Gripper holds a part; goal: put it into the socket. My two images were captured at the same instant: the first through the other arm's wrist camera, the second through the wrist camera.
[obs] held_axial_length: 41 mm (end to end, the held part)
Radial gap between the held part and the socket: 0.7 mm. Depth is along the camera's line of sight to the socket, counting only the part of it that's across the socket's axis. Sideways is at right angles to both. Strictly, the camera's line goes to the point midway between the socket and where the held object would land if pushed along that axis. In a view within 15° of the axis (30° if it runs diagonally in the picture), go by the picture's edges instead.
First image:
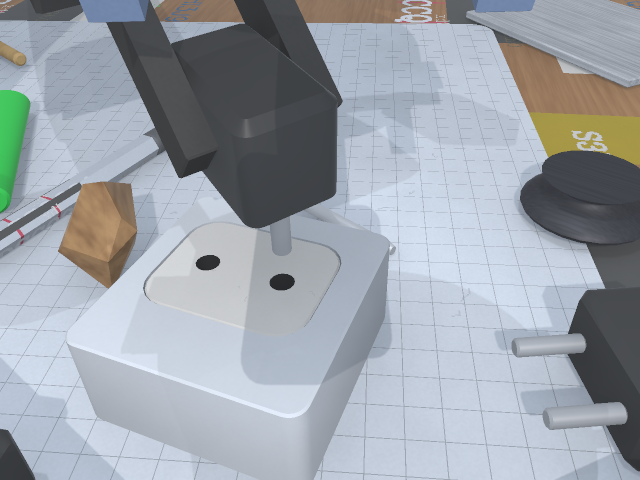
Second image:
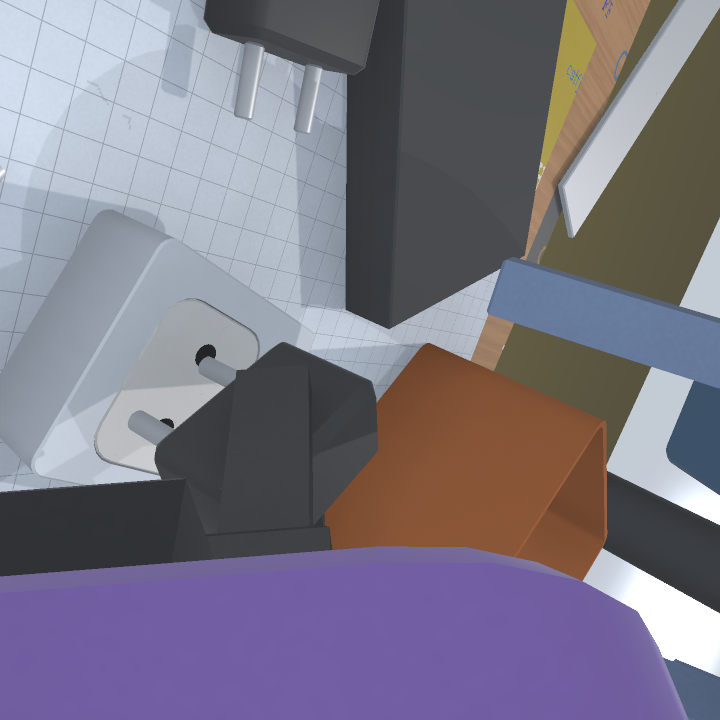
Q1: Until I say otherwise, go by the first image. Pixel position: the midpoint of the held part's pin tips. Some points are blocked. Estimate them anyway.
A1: (261, 225)
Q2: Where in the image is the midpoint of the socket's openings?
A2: (244, 272)
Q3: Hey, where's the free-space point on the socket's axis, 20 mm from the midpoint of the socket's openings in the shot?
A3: (234, 198)
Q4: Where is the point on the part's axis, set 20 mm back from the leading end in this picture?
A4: (253, 156)
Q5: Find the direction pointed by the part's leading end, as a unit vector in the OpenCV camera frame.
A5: [0.01, 0.70, 0.71]
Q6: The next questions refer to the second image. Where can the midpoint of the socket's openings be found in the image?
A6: (184, 392)
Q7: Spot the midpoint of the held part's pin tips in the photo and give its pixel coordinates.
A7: (171, 391)
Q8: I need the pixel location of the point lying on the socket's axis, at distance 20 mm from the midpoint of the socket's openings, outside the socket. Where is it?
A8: (240, 431)
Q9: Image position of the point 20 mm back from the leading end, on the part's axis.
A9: (242, 430)
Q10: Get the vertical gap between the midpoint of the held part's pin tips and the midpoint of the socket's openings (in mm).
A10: 6.5
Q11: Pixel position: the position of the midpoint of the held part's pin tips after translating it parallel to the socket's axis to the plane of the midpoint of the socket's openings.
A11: (153, 378)
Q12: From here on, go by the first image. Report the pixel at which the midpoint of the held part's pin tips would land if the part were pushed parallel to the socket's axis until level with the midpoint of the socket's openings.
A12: (263, 247)
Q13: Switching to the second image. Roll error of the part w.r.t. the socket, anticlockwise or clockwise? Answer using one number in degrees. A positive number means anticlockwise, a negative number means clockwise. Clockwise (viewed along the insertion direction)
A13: -35.6
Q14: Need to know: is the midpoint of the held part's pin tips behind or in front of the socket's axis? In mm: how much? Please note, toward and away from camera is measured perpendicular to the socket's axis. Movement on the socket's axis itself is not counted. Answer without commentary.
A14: 9.5 mm in front
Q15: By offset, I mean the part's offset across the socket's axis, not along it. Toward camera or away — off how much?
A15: 9.5 mm toward the camera.
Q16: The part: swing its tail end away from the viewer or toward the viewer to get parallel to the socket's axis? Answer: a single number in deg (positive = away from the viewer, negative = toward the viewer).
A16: -6.4
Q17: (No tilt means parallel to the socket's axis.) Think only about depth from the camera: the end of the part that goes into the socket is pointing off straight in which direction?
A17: Toward the camera
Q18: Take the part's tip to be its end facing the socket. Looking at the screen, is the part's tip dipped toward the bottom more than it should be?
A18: Yes
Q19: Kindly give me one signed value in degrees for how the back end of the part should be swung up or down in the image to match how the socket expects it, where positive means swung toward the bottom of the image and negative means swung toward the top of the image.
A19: +4.3°
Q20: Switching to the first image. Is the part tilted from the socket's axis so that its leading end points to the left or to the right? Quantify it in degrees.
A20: 0.8 degrees right
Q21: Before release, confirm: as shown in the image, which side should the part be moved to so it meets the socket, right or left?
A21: Left
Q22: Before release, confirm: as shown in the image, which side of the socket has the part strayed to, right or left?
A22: Right
